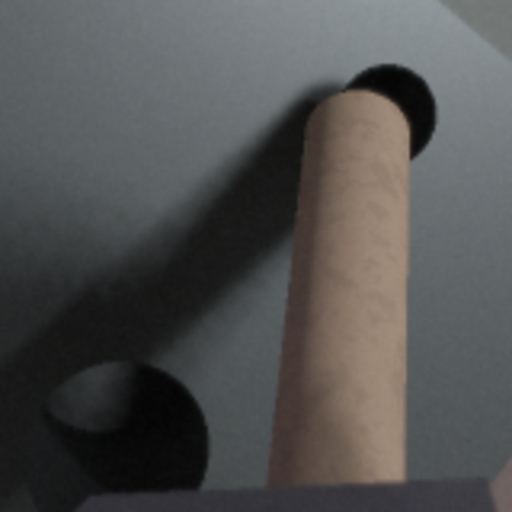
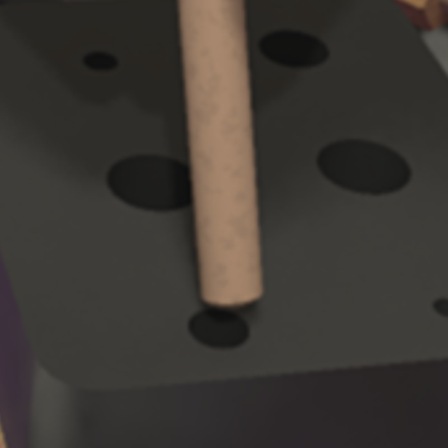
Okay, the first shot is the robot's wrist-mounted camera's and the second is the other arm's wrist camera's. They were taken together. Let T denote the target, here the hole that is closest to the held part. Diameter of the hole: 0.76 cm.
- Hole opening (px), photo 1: (386, 116)
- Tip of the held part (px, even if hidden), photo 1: (357, 128)
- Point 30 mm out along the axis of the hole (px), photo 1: (487, 225)
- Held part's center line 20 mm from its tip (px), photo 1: (345, 318)
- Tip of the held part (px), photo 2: (232, 300)
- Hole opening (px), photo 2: (218, 328)
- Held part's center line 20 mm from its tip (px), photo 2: (220, 139)
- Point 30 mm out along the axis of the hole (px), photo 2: (257, 124)
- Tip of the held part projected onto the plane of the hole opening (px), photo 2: (228, 317)
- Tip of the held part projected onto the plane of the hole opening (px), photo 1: (351, 120)
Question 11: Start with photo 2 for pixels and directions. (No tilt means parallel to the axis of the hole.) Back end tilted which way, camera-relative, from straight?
Away from the camera.
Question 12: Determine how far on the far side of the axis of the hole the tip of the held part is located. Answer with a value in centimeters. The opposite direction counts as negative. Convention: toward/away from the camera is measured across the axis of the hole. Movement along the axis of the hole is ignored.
0.24
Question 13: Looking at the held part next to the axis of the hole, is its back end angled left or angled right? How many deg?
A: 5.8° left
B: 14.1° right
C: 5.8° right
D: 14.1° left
D
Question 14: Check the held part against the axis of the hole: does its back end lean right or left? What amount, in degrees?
14.1° left
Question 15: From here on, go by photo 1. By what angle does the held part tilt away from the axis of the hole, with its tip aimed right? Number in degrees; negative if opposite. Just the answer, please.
11.4
